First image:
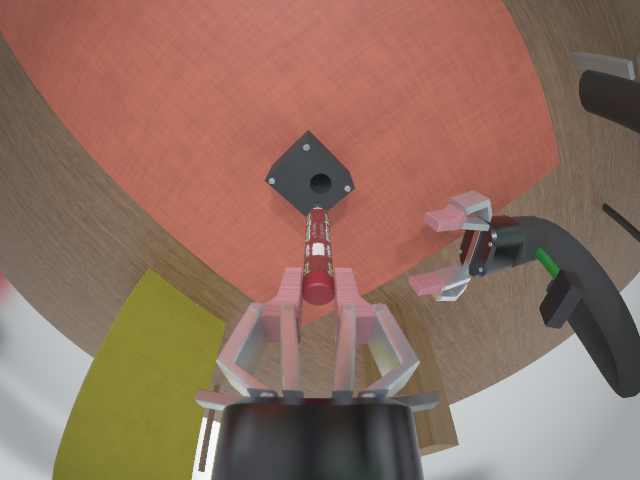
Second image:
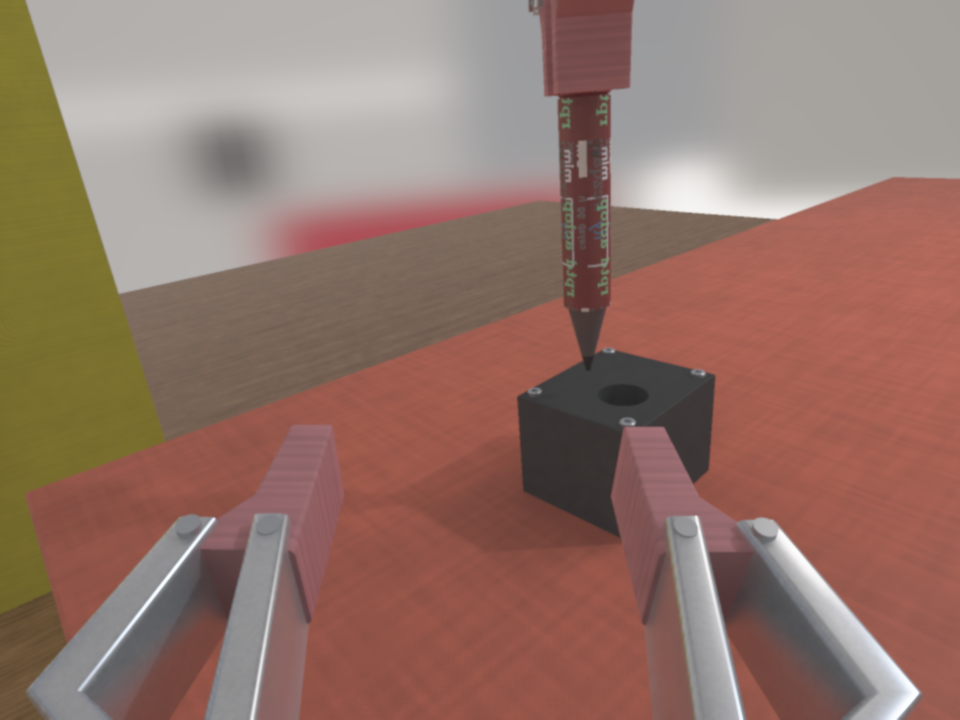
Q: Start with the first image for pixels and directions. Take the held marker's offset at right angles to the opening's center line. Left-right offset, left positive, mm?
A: 3 mm
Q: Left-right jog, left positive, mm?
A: -3 mm
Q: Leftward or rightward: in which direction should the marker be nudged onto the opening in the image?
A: Rightward
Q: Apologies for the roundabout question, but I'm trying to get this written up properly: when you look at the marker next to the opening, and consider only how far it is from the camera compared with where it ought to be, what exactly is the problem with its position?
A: It's too far from the camera
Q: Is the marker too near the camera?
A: No
